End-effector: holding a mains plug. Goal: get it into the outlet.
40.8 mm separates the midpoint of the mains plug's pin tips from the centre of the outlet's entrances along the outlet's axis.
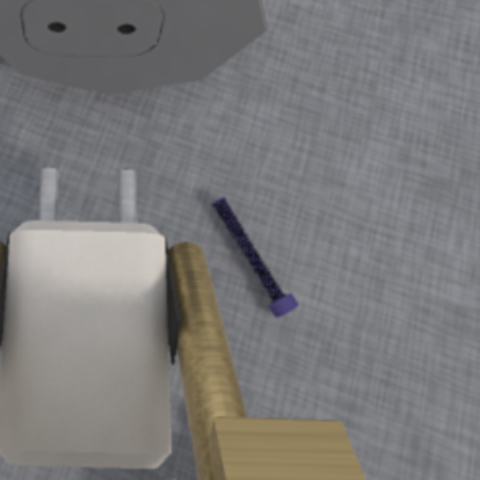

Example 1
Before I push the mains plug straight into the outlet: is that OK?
Yes. It's lined up and straight, so slide it straight in.
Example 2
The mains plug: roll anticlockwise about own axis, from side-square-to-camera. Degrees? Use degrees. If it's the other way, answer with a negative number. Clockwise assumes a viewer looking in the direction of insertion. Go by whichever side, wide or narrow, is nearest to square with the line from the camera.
-1
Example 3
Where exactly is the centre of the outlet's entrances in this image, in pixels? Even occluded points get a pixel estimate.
(91, 28)
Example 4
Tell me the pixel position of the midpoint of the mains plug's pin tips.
(88, 169)
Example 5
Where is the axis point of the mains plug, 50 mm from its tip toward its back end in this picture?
(83, 393)
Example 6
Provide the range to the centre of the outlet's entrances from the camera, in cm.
16.3 cm
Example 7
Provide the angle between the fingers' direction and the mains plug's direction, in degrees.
39 degrees
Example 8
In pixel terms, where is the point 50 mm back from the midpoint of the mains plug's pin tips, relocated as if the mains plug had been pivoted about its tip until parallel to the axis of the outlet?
(83, 393)
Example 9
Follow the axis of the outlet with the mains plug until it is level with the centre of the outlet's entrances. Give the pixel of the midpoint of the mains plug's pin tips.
(91, 28)
